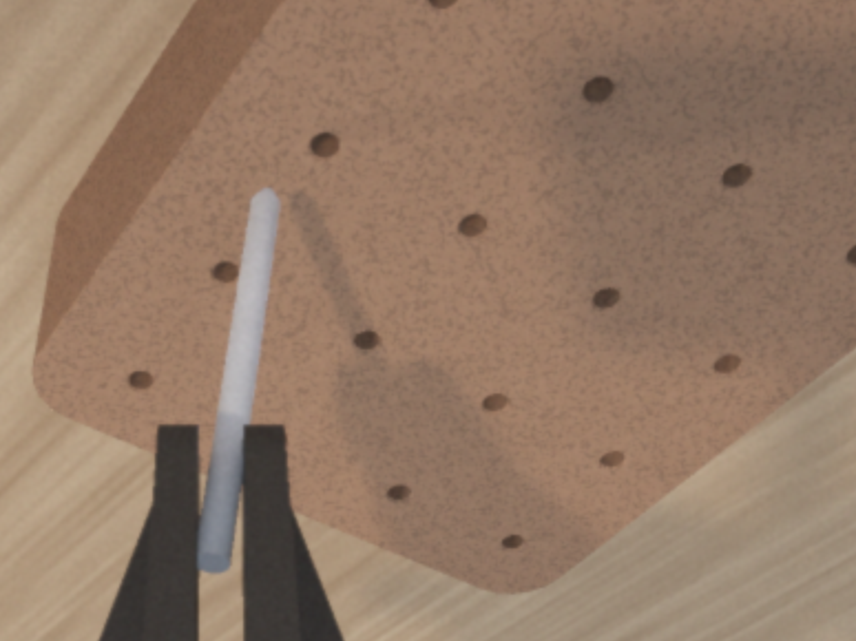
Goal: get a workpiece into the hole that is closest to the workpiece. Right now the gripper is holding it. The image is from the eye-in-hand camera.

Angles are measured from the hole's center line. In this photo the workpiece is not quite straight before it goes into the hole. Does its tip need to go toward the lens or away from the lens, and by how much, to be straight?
Away from the lens, 5°
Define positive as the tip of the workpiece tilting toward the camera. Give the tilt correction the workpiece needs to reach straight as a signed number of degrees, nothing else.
-5
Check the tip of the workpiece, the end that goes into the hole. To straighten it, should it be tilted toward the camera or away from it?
Away from it
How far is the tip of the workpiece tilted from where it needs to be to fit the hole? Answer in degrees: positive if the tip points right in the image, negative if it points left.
+8°
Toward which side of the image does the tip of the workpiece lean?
Right
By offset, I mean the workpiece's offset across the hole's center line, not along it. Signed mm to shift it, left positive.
-8.7 mm
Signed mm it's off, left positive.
8.7 mm
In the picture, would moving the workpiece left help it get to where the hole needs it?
No
